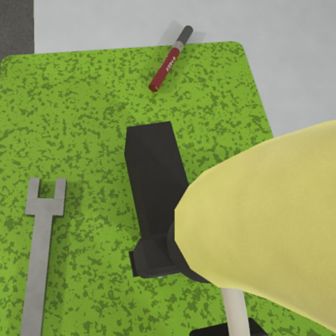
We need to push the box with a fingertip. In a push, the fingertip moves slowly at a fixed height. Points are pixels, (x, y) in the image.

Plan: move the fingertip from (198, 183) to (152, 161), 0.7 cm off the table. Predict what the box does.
It slides, and turns counterclockwise by about 30° (seen from above).
